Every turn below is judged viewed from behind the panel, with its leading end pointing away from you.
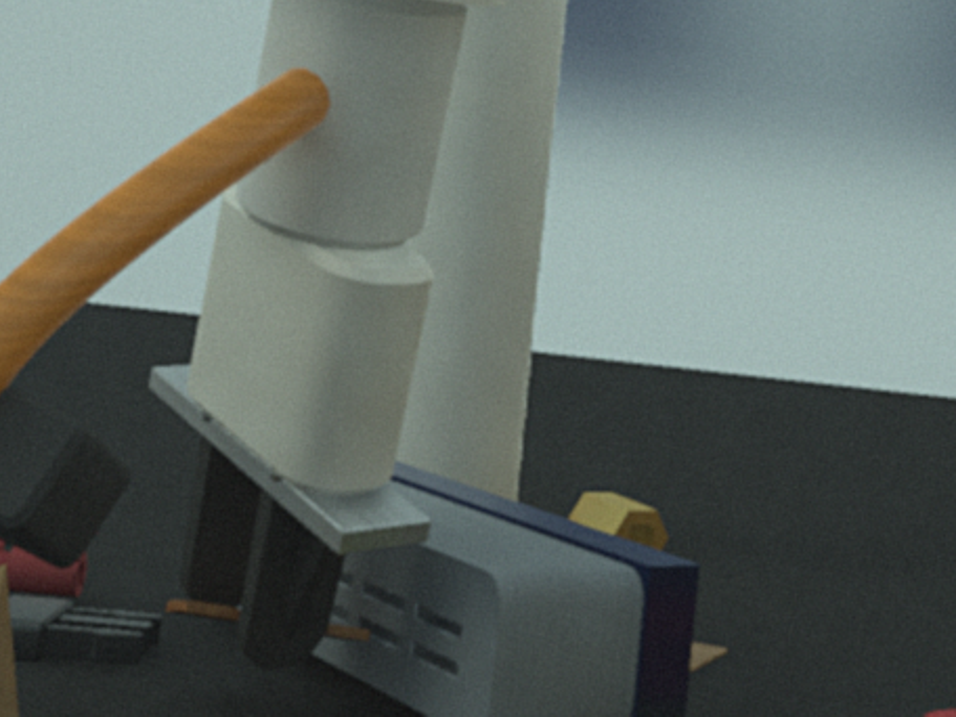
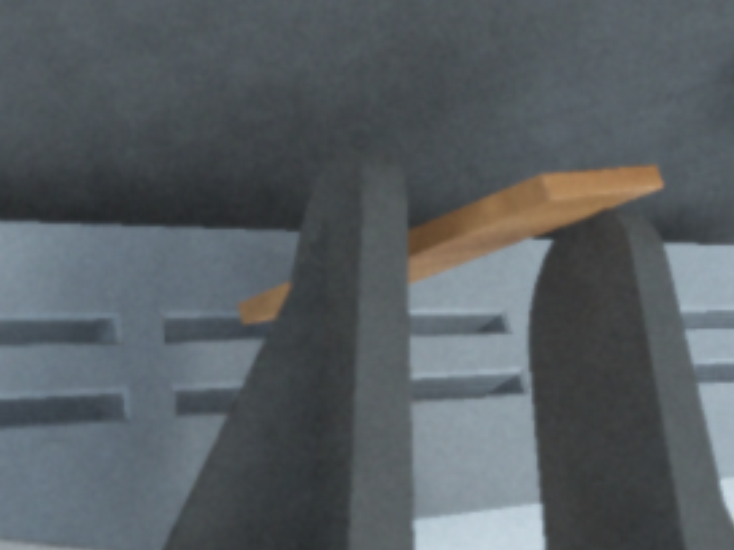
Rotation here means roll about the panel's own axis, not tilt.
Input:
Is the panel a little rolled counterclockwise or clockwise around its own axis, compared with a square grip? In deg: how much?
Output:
26 degrees counterclockwise
